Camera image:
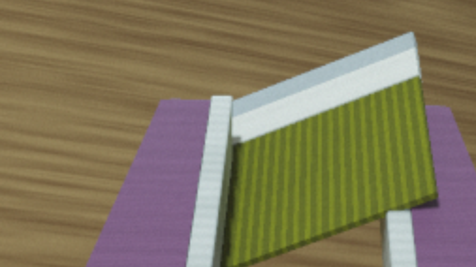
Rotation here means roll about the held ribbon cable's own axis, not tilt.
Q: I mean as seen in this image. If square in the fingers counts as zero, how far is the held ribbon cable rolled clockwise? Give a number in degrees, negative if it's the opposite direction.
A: -25.2
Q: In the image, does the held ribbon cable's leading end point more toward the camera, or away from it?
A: Away
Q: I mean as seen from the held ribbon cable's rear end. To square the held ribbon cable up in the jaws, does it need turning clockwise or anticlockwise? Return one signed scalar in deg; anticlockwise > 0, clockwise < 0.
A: -25.2
